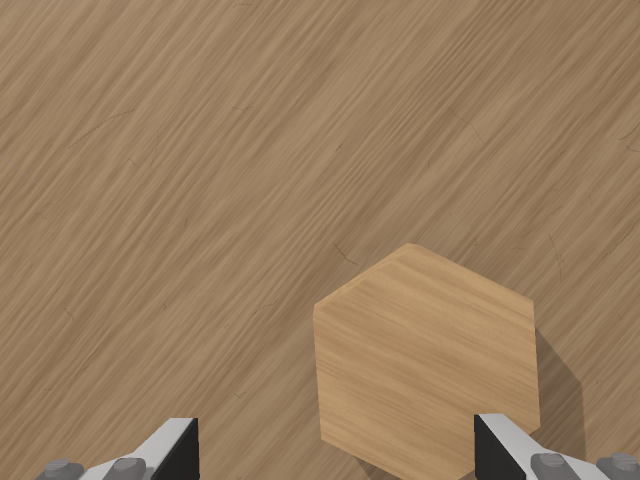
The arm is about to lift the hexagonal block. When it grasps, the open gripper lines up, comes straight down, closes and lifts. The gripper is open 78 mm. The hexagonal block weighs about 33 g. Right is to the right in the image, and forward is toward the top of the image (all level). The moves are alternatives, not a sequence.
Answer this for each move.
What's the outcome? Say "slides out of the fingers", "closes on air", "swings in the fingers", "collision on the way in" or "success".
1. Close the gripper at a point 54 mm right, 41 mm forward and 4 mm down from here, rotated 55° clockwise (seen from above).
slides out of the fingers
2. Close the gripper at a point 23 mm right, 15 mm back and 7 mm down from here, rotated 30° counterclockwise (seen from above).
collision on the way in
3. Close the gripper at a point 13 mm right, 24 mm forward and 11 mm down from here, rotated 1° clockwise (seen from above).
collision on the way in
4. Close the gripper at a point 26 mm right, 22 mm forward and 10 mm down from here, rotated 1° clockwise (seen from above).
success
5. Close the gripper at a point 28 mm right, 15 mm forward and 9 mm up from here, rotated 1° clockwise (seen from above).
closes on air
